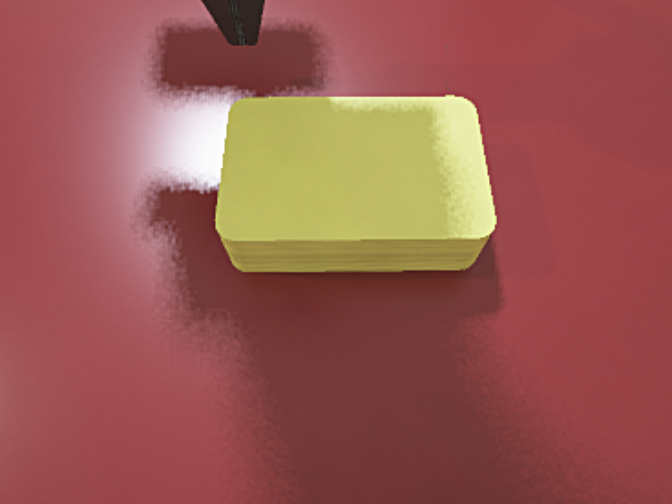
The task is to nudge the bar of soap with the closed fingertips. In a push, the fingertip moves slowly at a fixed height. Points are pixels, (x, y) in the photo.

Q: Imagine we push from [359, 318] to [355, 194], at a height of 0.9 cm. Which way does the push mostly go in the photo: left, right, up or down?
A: up

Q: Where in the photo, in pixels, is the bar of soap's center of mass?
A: [353, 182]

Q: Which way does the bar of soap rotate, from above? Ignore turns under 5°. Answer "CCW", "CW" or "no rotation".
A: no rotation
